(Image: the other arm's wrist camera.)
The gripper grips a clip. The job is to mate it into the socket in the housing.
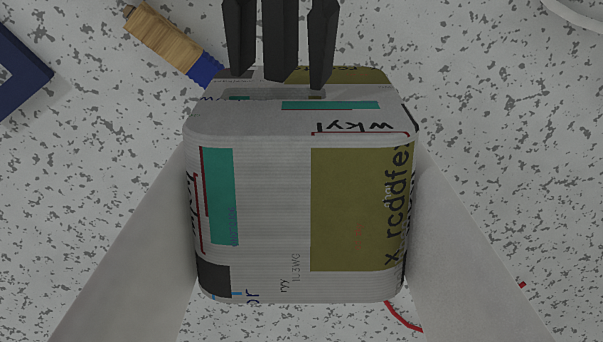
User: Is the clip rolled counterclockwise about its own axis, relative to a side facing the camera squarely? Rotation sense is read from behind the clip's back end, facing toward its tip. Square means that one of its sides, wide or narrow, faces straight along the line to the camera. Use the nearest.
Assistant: No
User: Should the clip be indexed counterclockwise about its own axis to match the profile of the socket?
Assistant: Yes
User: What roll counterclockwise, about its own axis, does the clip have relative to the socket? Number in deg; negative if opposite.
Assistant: -20
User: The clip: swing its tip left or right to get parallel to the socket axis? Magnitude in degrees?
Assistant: 0 degrees
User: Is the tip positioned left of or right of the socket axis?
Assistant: Right
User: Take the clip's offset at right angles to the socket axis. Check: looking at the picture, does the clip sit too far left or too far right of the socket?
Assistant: Too far right
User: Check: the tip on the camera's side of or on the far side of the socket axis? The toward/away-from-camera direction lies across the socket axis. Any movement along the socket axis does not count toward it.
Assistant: Camera's side
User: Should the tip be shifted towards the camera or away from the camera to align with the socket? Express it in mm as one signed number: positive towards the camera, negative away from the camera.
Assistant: -3.0
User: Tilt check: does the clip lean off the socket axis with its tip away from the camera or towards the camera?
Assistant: Away
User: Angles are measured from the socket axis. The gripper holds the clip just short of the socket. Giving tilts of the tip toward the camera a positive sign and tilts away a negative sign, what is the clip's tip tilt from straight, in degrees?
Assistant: -11°
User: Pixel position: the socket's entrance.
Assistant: (274,93)
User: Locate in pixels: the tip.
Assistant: (281,74)
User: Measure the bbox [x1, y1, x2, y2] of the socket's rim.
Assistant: [219, 87, 326, 99]
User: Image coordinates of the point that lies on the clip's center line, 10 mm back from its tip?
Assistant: (280,18)
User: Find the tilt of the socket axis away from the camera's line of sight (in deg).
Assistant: 74 degrees
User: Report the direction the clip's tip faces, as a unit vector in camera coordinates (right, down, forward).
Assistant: [-0.01, 0.81, 0.59]
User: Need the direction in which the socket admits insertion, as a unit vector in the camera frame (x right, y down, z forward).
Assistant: [0.00, 0.91, 0.42]
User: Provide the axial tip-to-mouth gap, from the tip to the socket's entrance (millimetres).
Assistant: 4.2 mm
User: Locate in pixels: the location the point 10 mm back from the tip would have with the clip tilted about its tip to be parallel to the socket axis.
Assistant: (280,15)
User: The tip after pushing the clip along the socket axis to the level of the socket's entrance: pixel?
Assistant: (282,97)
